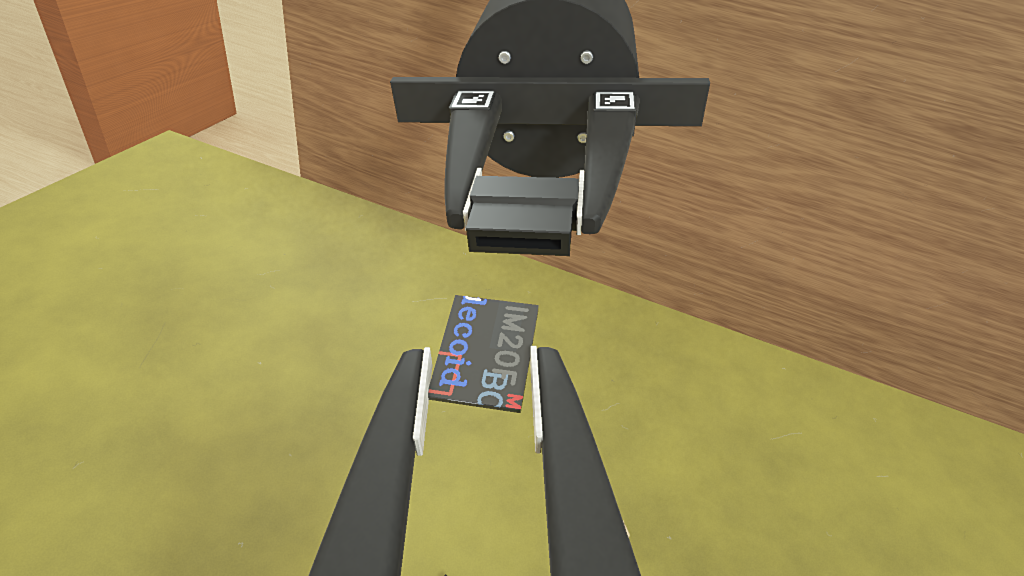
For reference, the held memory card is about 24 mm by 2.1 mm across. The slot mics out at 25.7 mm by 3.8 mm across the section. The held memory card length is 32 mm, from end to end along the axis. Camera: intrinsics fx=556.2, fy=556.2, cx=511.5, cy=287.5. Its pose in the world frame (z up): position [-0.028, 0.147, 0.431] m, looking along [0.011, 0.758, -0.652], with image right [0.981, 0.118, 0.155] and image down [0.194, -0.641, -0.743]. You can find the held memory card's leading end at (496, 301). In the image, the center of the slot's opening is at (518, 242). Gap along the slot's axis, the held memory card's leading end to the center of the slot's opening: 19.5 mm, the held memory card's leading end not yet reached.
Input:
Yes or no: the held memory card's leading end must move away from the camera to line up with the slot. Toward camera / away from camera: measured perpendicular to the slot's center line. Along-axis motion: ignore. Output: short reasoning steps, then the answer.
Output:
Leading end at (496, 301), slot at (518, 242)
Gap along the axis ≈ 19.5 mm
Pushed straight in, it lands at (505, 258)
Its miss has a component of 17.3 px away from the camera
Scale that way ≈ 2.54 px/mm
Offset = 17.3 / 2.54 = 6.8 mm
So: No

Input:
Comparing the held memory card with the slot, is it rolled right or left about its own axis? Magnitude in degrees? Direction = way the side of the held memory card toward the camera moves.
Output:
Right, 3°

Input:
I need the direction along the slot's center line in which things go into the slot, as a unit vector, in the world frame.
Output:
[0.00, 1.00, 0.04]

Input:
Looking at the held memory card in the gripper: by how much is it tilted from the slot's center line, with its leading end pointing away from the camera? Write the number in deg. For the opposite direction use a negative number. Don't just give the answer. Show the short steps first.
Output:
If it were straight, the held memory card would be seen about 45° from end-on
It's seen about 56° from end-on
Its tail end leans 56 - 45 = 11° away from the camera, so its leading end points towards the camera
So: -11

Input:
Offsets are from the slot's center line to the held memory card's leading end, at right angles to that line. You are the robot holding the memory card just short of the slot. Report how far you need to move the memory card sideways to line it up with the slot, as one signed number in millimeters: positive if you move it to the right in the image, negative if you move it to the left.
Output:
+2.7 mm

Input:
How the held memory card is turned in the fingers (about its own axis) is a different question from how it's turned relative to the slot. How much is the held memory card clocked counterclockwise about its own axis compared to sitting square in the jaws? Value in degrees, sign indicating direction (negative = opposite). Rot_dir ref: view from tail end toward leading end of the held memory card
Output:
2

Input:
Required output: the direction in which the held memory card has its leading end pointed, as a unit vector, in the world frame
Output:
[0.02, 0.97, 0.23]

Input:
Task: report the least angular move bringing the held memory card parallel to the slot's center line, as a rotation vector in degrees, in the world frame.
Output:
[-11, 0, 1]

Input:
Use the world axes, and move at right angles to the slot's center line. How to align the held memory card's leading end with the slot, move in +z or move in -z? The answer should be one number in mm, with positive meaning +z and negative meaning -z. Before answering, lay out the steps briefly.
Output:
Move right ≈ 2.7 mm, along [1.00, 0.00, 0.00]
Move away from the camera ≈ -6.8 mm, along [0.00, 0.04, -1.00]
z: 2.7 × 0.0 + -6.8 × -1.0 = 6.8 mm
So: 6.8
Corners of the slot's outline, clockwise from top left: (475, 236), (560, 239), (560, 249), (476, 246)
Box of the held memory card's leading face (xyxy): [455, 294, 538, 308]
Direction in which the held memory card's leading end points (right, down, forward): [0.17, -0.79, 0.59]
